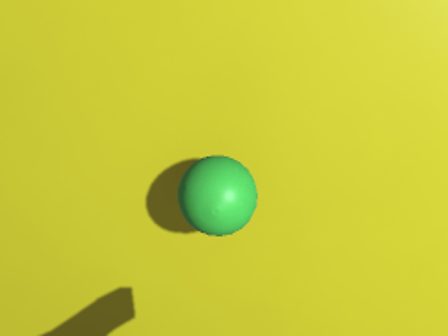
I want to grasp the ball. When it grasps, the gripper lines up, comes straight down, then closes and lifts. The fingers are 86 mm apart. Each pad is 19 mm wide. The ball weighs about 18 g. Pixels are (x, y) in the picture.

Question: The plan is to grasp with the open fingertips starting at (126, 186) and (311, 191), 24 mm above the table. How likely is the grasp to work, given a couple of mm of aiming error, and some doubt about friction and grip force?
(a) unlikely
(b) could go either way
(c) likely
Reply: b
